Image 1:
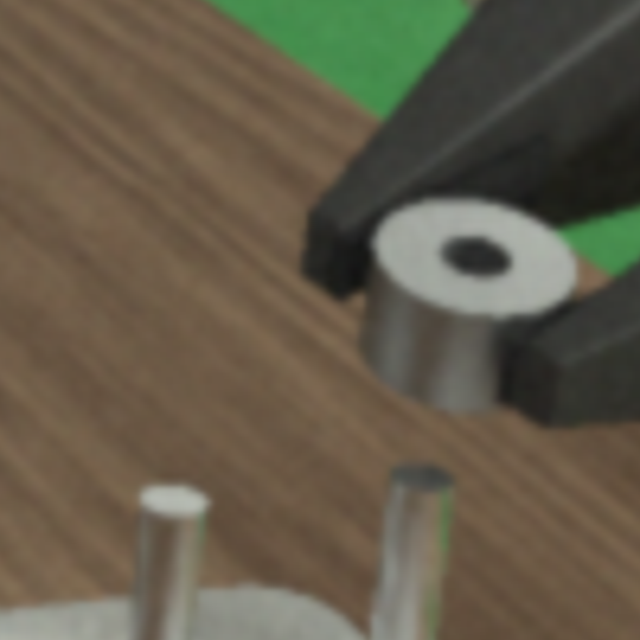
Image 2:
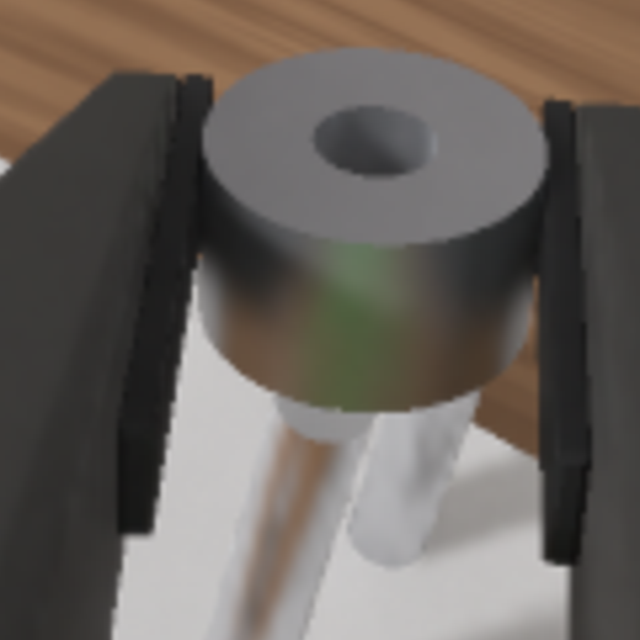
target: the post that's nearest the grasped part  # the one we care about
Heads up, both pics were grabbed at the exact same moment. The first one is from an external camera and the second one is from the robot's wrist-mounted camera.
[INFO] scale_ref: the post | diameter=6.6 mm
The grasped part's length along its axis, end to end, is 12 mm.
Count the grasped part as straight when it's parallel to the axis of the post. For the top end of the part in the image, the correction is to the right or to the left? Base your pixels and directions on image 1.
left

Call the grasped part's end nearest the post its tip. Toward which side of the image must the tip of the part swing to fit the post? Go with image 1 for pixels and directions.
Right

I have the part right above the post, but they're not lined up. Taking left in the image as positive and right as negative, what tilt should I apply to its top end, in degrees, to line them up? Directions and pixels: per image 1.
3°

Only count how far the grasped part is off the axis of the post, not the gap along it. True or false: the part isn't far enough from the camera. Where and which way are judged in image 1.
False

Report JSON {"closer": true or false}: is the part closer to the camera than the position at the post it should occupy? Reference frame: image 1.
{"closer": false}

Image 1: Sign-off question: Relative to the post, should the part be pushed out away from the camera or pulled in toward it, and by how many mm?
In toward the camera, 2.8 mm

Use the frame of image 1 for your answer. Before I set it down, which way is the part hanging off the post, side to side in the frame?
Right

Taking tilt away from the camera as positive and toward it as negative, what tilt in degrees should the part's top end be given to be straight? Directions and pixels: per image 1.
+11°
